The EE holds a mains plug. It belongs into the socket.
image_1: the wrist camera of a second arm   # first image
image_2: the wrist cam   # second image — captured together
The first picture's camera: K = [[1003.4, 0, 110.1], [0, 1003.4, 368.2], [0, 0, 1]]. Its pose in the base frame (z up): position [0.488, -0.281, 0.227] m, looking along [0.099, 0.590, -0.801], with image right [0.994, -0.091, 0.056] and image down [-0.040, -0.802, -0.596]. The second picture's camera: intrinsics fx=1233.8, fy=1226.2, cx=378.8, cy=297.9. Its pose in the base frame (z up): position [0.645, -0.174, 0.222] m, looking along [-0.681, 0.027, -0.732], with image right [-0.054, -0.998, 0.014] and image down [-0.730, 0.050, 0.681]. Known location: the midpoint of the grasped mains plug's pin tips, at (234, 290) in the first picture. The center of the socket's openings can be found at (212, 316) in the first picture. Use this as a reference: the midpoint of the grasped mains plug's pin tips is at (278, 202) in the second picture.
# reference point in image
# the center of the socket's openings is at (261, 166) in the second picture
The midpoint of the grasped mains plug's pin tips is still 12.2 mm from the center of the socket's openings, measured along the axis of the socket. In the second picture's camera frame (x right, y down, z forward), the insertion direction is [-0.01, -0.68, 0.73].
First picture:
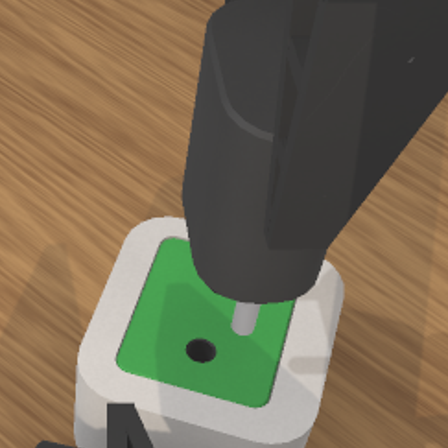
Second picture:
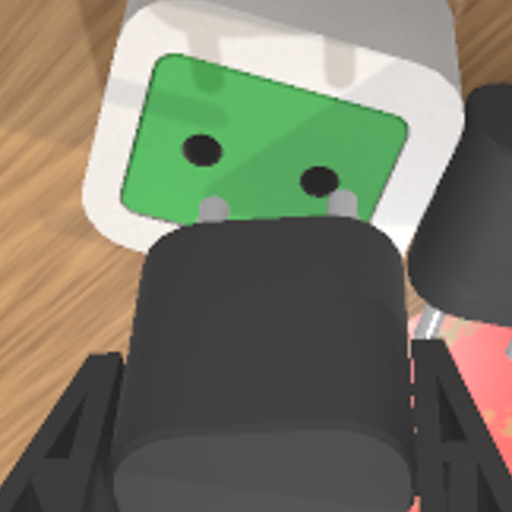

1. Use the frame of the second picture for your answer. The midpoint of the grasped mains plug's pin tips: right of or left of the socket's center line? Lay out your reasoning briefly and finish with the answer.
Tip at (278, 202), socket at (261, 166)
Gap along the axis ≈ 12.2 mm
Pushed straight in, it lands at (282, 153)
Its miss has a component of 19.6 px right
Scale that way ≈ 6.45 px/mm
Offset = 19.6 / 6.45 = 3.0 mm
=> right

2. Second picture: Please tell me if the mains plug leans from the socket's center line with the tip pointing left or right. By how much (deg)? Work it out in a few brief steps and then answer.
Tip at (278, 202)
50 mm back along its center line: (265, 465)
If it were straight, that would be at (259, 464)
The difference has a component of 6.0 px right
At about 8.48 px/mm, that's 6.0 / 8.48 = 0.7 mm
Its rear end leans asin(0.7 / 50) = 1° that way, so its tip points left
=> left, 1 degree

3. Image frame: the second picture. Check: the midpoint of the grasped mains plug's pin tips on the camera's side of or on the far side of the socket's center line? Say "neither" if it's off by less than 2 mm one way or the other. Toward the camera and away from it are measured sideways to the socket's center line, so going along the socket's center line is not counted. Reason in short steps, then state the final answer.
The second picture: tip at (278, 202), socket at (261, 166)
The first picture: tip at (234, 290), socket at (212, 316)
Let g be the gap along the axis, d the offset away from the second picture's camera, and s the offset to the right in the second picture
s ≈ 3.0 mm
In the second picture it looks 5.0 mm out along the axis: 0.6 g + 0.8 d - 0.01 s = 5.0
In the first picture it looks 3.2 mm across the axis (right is positive): -0.99 d + 0.13 s = 3.2
Solving: g = 12.2 mm, d = -2.8 mm
=> camera's side

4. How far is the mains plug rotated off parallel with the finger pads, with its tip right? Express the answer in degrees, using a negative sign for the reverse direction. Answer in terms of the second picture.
-1

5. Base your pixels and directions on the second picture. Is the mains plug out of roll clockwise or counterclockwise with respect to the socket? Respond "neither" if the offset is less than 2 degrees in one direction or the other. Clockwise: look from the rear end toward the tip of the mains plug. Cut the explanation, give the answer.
counterclockwise

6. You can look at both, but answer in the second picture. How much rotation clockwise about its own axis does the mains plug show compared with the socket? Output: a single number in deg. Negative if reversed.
-22
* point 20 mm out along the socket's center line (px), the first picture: (226, 250)
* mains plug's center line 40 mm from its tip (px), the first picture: (271, 133)
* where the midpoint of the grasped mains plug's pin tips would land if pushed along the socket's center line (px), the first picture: (225, 329)
